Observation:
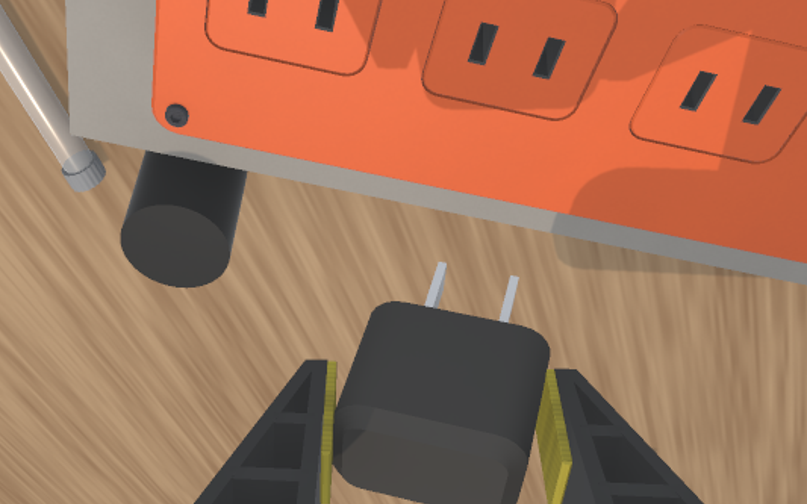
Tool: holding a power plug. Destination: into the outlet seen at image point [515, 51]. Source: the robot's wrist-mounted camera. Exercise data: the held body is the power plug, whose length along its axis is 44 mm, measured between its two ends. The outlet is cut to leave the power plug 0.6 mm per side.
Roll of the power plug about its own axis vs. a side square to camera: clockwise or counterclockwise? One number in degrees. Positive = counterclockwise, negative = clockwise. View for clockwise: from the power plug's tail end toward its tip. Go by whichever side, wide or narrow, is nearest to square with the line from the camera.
4.6
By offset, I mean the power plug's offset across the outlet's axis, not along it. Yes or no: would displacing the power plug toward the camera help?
Yes
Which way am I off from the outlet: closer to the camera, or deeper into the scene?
Deeper into the scene.
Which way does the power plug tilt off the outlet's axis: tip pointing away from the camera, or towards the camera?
Away
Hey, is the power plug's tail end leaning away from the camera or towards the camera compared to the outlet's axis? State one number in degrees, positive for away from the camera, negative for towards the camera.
-4.2
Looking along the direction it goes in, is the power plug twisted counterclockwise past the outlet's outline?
Yes.
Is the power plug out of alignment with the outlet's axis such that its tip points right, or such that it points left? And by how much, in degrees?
10.8° right
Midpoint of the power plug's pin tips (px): (476, 281)
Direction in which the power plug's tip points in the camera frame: [0.29, -0.76, 0.59]
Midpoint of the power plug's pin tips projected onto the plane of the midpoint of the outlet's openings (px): (475, 137)
